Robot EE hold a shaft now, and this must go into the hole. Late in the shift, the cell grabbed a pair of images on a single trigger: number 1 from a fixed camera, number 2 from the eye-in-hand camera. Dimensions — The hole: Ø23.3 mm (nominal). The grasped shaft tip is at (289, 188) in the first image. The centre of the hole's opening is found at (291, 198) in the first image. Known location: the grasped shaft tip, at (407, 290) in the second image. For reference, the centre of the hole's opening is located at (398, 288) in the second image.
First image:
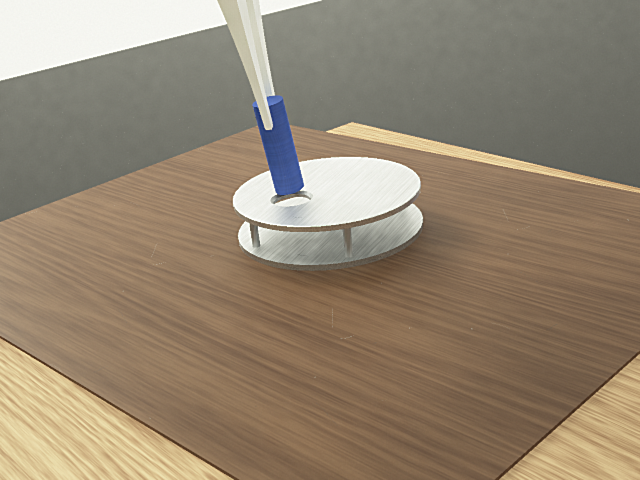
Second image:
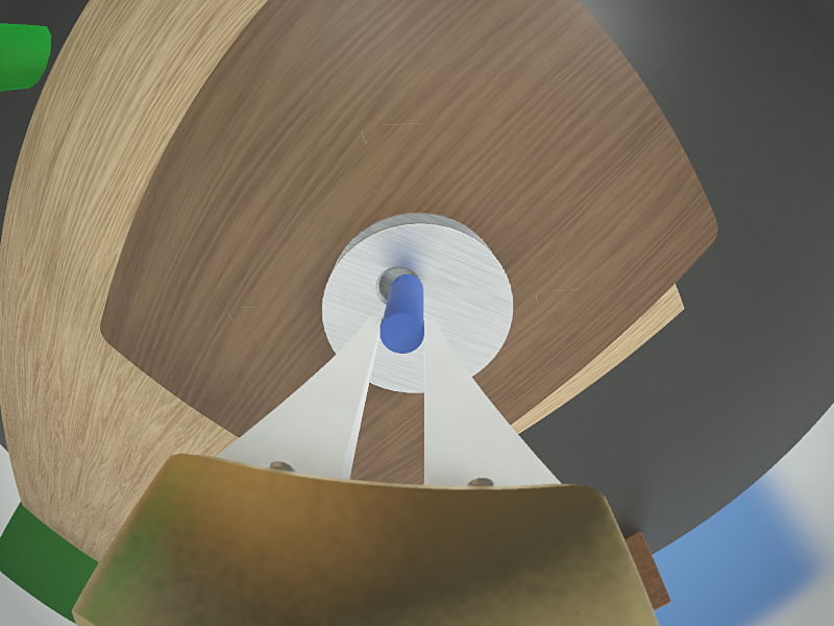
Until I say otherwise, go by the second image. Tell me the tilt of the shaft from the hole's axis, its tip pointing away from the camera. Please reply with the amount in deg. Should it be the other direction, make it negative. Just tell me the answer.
6
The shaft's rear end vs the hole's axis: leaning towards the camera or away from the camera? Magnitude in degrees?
6° towards
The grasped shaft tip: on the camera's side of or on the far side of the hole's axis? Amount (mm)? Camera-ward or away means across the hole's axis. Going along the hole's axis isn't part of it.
0.9 mm to the camera's side
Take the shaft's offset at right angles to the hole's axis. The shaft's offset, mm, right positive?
4.9 mm
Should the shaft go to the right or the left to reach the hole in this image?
The left
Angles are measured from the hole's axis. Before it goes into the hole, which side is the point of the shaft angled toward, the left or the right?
It's angled toward the right.
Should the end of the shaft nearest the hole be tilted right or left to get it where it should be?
left
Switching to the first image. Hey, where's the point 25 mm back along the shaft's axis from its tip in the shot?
(280, 151)
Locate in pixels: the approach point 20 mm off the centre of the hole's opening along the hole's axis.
(287, 167)
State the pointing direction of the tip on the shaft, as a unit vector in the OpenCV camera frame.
[0.21, 0.87, 0.44]
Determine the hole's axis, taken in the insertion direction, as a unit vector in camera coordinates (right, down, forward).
[0.10, 0.91, 0.40]
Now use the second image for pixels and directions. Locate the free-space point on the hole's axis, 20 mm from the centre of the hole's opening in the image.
(398, 303)
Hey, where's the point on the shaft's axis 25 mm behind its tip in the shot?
(405, 305)
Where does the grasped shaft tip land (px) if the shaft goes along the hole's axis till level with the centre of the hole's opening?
(406, 286)
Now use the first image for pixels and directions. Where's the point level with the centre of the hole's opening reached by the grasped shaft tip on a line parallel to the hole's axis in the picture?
(290, 195)
